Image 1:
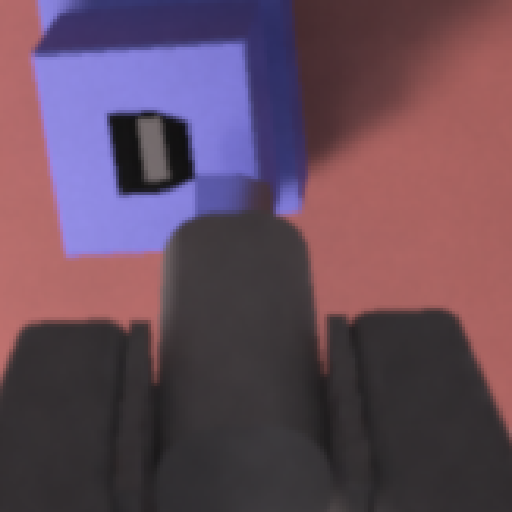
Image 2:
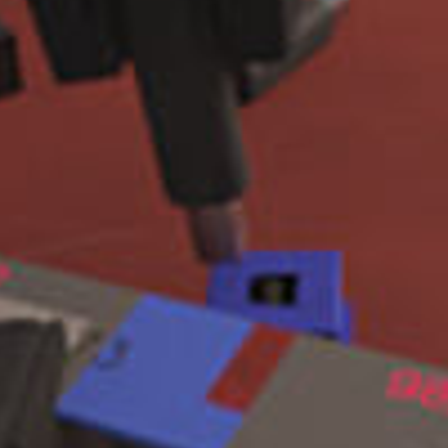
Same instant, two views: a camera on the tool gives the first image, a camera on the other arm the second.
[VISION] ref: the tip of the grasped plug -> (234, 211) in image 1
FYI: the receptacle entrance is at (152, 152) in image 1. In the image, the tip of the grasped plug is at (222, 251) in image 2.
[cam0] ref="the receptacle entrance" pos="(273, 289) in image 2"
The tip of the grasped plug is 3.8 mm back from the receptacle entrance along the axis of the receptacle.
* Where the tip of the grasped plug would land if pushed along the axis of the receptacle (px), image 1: (238, 195)
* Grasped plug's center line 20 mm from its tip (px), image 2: (198, 144)
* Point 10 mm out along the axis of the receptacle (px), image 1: (135, 193)
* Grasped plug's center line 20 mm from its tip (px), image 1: (237, 304)
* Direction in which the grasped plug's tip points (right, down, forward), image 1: [-0.01, -0.49, 0.87]
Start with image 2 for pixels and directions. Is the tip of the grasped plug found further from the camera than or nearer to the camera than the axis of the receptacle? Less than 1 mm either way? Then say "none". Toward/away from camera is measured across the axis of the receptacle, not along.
Further
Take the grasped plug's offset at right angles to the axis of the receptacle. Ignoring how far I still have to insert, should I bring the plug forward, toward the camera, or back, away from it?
I should bring it forward.
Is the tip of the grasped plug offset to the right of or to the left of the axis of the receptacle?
Left
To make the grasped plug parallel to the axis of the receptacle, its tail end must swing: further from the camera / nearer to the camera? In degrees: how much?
1 degree nearer
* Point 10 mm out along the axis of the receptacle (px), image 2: (270, 237)
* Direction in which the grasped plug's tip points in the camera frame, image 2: [0.14, 0.75, 0.64]
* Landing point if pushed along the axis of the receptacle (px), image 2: (224, 270)
